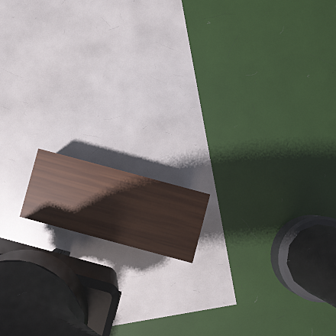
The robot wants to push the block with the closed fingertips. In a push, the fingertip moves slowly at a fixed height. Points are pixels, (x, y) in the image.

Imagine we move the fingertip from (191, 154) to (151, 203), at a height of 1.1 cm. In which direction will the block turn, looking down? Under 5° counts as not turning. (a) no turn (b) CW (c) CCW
b
